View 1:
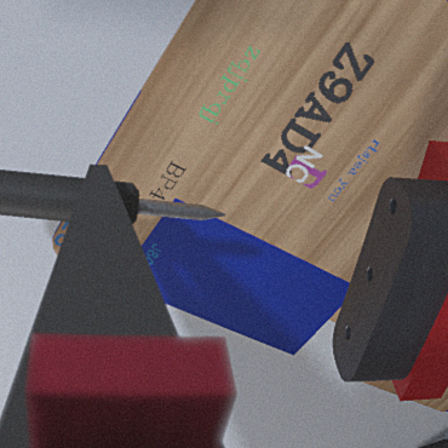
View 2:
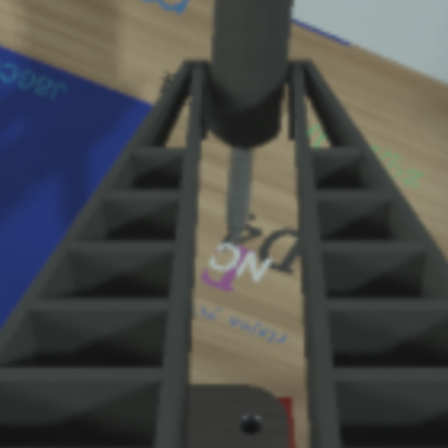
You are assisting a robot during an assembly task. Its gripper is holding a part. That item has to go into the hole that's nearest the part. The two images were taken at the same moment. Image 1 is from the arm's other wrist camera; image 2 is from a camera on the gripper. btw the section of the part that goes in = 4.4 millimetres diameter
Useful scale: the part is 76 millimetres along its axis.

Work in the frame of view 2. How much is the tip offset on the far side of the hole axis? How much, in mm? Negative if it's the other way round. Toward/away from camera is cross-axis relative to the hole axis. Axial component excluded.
-4
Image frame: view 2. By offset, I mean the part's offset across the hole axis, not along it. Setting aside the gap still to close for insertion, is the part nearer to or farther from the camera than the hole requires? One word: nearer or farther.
nearer
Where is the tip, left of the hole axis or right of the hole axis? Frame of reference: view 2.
left
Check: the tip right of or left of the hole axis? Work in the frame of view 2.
left
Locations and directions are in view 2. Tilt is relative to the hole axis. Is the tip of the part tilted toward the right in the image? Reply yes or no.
no
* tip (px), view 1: [225, 214]
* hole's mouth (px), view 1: [392, 206]
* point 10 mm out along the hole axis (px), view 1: [364, 205]
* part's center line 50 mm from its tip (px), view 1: [49, 197]
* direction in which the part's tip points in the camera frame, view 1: [0.99, 0.10, 0.03]
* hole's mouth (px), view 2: [251, 424]
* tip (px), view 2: [234, 246]
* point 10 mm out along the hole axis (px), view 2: [251, 392]
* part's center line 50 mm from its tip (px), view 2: [253, 9]
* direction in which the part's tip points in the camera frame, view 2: [-0.07, 0.85, 0.53]
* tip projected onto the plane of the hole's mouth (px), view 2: [236, 438]
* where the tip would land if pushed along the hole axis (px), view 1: [394, 221]
